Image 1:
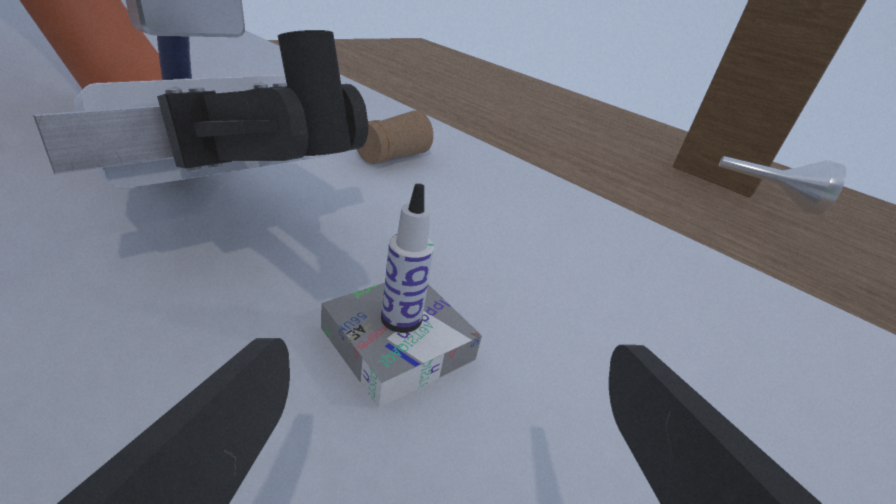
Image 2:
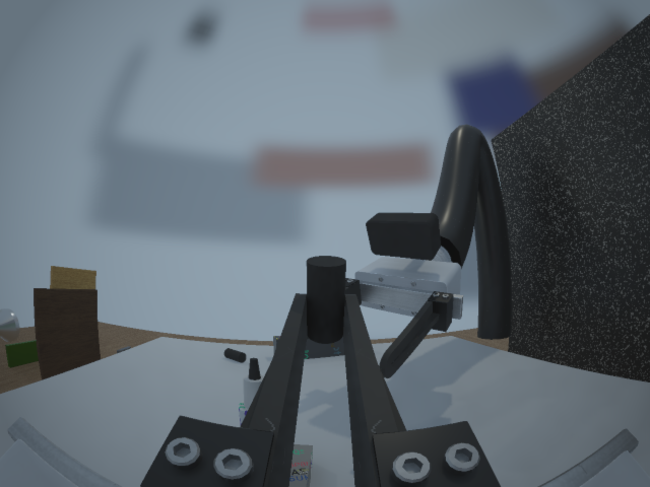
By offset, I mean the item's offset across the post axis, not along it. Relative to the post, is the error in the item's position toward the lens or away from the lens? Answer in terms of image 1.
Toward the lens
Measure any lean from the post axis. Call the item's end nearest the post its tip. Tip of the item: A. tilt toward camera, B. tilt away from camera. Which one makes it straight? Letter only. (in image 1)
B
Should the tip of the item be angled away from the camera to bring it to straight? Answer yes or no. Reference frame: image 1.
yes
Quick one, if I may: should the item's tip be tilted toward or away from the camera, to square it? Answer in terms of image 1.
Away
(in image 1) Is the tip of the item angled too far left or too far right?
Too far right
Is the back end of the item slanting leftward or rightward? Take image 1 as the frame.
It slants leftward.
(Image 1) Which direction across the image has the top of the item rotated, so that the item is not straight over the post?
Left
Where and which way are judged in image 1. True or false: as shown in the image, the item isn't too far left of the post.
False
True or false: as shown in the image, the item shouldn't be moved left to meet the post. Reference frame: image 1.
True
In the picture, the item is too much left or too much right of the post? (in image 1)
Too much left
